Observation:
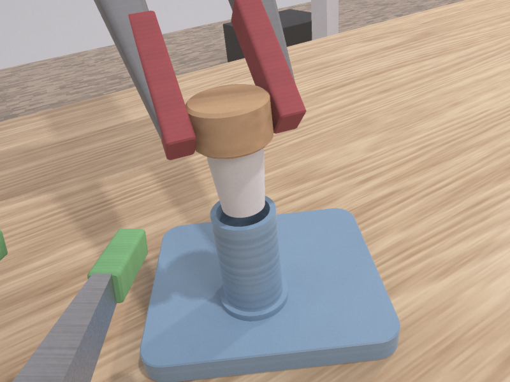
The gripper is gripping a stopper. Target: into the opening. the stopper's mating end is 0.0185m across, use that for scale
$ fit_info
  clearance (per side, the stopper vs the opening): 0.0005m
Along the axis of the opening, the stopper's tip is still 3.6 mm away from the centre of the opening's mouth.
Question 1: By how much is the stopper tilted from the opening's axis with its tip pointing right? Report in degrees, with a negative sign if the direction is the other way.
1
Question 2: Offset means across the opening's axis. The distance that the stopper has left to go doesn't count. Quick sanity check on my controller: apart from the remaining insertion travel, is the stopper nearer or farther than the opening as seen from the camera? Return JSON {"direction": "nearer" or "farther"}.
{"direction": "nearer"}
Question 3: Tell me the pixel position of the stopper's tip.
(243, 204)
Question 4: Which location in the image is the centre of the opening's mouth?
(242, 210)
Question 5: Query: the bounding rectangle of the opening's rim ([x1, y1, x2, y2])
[216, 195, 269, 226]
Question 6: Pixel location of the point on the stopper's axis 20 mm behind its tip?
(235, 154)
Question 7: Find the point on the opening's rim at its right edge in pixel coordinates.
(269, 206)
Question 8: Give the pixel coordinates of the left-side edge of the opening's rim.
(215, 214)
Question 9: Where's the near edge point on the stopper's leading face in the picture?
(245, 217)
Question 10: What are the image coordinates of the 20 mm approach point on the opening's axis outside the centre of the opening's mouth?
(236, 160)
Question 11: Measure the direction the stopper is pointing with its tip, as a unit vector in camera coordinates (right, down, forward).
[0.12, 0.84, 0.53]
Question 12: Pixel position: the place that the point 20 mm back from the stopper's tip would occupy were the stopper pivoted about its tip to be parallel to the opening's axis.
(236, 153)
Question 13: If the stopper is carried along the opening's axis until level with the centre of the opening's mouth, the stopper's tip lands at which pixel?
(244, 213)
